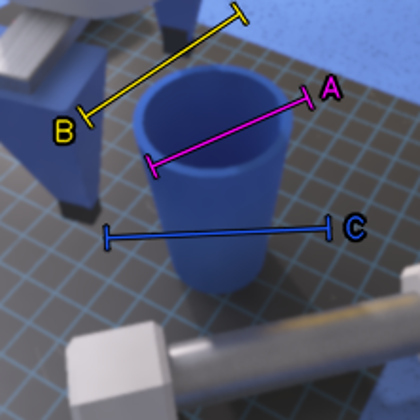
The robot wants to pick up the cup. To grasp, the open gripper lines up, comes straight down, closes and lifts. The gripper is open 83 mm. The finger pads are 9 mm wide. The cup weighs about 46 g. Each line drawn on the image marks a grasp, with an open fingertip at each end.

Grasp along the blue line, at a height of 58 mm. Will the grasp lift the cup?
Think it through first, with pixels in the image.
Open fingertips: (106, 237) and (328, 228)
Way in: clear.
The fingers overlap it by 30 mm from their tips.
They meet a corner or a slope.
That's too steep for friction to hold.
Answer: No.
